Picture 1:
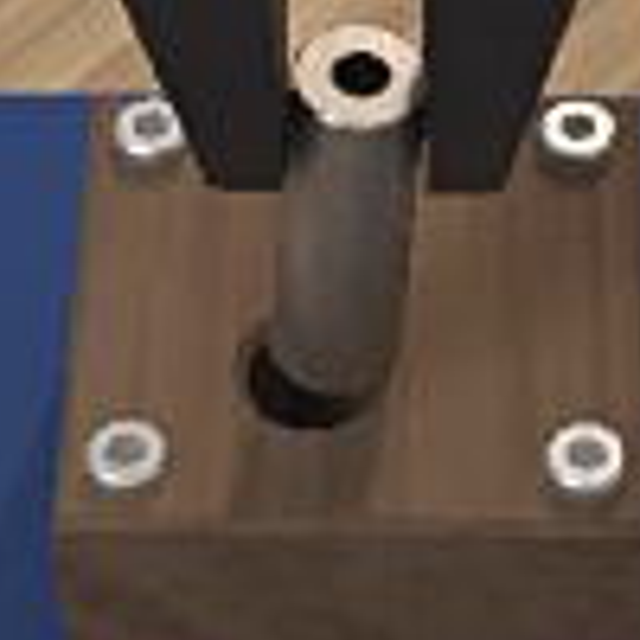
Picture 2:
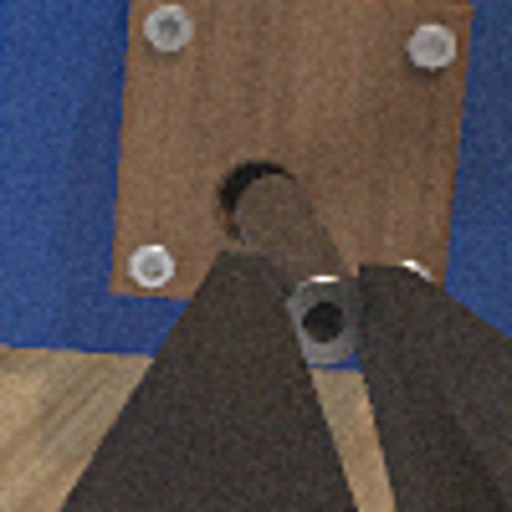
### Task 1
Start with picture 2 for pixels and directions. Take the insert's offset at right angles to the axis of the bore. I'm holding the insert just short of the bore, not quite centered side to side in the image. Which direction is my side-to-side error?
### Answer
Rightward.
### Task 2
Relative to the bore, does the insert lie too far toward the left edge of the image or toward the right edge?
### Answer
It lies too far toward the right edge.
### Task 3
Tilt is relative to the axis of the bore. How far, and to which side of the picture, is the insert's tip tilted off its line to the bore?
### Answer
5° to the left
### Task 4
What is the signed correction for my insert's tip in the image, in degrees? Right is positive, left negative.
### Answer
5°
